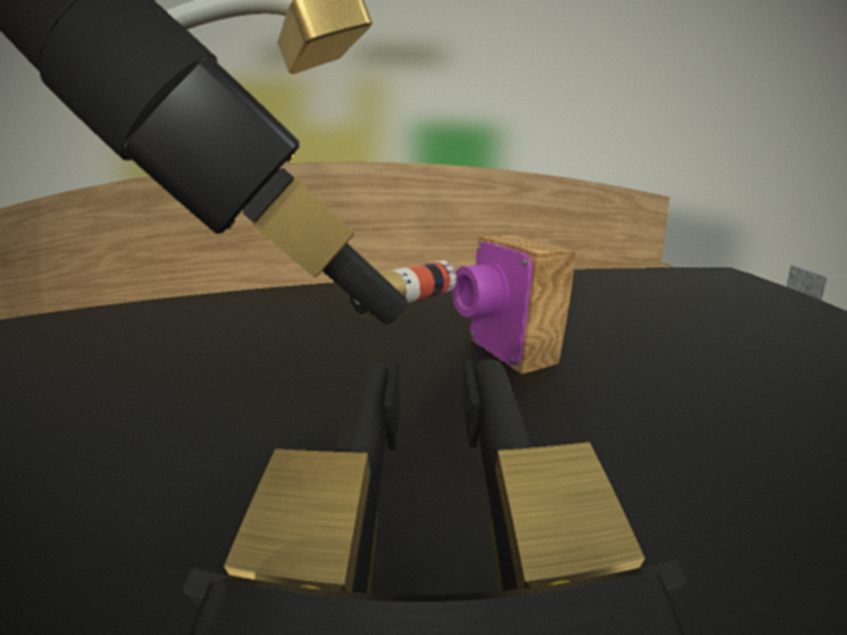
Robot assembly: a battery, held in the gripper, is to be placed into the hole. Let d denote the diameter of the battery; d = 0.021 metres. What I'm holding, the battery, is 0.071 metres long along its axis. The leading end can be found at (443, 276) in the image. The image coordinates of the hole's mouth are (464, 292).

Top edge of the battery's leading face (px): (441, 260)
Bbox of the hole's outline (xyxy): [456, 276, 472, 307]
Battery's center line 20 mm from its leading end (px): (423, 281)
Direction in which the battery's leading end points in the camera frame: [0.68, -0.23, 0.70]
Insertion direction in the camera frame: [0.89, -0.13, 0.43]
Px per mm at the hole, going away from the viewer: 0.7
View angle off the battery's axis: 41°
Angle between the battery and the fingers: 48°
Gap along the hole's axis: 21.6 mm
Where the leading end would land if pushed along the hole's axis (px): (471, 274)
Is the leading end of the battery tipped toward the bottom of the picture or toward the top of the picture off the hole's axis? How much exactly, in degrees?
6° up
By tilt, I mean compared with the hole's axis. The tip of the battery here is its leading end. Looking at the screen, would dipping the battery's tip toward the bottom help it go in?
Yes
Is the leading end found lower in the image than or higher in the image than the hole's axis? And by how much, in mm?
12.0 mm higher
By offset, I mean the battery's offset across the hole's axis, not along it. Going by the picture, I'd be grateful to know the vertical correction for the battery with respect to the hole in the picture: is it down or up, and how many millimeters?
Down, 12.0 mm
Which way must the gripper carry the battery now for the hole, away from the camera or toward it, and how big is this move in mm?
Away from the camera, 11.2 mm.
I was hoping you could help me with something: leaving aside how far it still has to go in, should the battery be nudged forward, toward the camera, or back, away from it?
back
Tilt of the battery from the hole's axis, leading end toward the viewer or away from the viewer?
Away
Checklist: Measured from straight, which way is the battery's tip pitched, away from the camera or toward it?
The tip is pitched 20° away from the camera.
